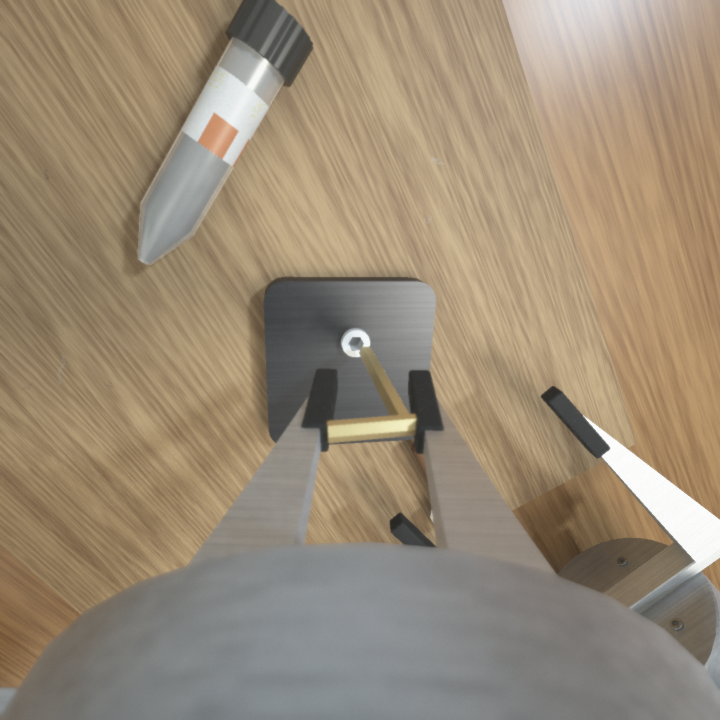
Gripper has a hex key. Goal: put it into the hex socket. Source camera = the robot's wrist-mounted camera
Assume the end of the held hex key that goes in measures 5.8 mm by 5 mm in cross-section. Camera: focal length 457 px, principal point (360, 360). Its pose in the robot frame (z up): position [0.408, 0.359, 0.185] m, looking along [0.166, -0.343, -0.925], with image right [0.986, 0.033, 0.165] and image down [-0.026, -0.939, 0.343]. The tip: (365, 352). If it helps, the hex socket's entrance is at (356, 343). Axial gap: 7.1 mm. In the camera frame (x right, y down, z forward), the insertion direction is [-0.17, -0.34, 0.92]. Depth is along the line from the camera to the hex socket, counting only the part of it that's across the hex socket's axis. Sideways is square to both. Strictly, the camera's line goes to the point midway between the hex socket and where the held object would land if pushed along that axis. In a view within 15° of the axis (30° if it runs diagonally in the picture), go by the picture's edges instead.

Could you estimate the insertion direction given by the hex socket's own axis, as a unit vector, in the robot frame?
[0.00, 0.00, -1.00]
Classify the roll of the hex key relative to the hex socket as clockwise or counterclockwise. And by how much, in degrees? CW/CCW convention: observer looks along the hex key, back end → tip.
counterclockwise, 2 deg
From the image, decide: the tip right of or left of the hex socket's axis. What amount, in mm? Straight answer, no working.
right, 1.9 mm
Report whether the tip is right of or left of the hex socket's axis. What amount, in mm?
right, 1.9 mm
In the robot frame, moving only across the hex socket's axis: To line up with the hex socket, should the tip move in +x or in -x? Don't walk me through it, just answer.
-x
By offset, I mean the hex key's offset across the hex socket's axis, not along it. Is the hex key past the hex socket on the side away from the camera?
Yes
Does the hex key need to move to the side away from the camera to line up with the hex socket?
No
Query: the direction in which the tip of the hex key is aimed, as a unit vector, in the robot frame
[0.00, 0.00, -1.00]
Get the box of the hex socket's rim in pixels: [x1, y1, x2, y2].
[348, 337, 363, 350]
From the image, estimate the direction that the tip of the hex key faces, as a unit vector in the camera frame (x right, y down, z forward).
[-0.17, -0.34, 0.92]
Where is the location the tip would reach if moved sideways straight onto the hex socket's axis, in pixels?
(359, 349)
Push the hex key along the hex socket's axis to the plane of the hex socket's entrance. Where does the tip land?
(362, 346)
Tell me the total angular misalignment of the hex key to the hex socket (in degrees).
0 deg
